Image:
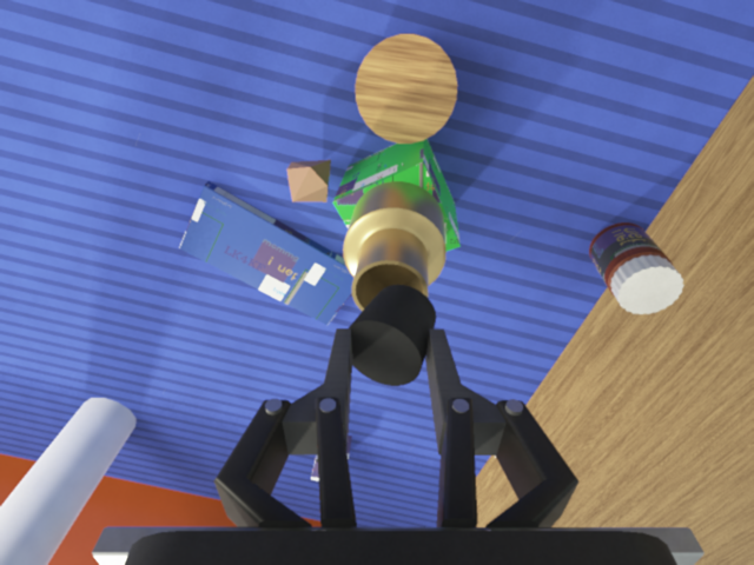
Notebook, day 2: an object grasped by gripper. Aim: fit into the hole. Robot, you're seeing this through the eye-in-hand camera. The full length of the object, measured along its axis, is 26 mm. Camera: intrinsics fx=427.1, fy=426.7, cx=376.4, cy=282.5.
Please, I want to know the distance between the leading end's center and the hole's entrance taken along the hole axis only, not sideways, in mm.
11.5 mm
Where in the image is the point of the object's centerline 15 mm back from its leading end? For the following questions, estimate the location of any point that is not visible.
[392, 335]
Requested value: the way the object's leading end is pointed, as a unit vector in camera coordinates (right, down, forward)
[0.38, -0.53, 0.76]
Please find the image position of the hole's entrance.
[389, 292]
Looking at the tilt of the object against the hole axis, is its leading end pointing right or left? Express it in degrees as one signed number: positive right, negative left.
16.7
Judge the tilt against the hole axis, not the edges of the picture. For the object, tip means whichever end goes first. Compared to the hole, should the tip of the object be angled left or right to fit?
Left.
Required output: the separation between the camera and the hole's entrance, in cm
18.1 cm
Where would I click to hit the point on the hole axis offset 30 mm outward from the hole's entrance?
[383, 341]
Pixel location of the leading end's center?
[405, 311]
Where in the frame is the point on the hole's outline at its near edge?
[391, 264]
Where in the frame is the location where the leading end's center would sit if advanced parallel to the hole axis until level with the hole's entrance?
[406, 294]
